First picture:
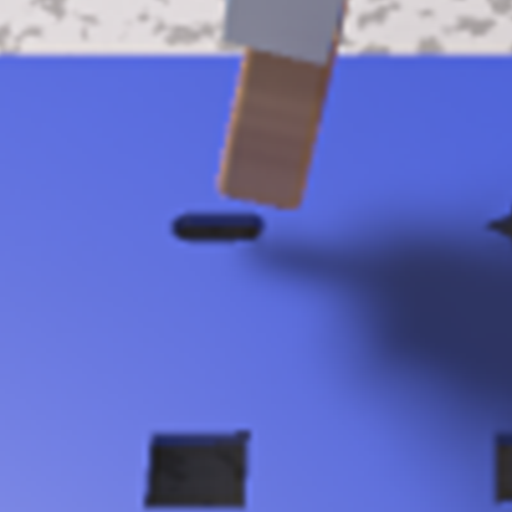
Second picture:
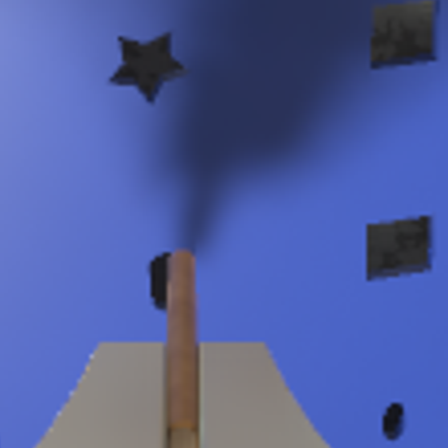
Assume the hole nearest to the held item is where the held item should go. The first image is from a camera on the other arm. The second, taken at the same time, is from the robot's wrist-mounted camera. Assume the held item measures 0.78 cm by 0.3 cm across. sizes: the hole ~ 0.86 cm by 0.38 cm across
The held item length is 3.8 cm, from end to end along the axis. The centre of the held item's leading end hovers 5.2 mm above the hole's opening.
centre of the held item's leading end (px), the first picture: (258, 197)
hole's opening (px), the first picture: (218, 226)
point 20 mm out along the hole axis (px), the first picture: (202, 66)
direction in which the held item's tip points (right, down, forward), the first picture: [-0.25, 0.77, 0.59]
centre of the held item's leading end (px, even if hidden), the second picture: (181, 279)
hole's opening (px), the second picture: (166, 282)
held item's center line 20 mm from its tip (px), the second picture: (182, 363)
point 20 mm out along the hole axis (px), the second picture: (193, 393)
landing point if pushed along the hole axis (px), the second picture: (175, 253)
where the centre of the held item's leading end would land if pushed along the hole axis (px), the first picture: (262, 237)
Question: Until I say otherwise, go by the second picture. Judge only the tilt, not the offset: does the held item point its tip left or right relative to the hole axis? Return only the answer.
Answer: right
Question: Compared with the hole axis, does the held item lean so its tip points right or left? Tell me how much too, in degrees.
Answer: 6° right
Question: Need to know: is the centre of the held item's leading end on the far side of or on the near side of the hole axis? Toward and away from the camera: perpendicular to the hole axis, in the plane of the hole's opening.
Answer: near side
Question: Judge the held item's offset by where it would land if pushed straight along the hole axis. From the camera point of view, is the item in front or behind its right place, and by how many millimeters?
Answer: In front, 3.9 mm
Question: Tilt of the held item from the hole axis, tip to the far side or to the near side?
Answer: far side
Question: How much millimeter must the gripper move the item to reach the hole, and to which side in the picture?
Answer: 1.8 mm to the left
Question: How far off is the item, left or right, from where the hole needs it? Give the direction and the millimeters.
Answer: 1.8 mm right
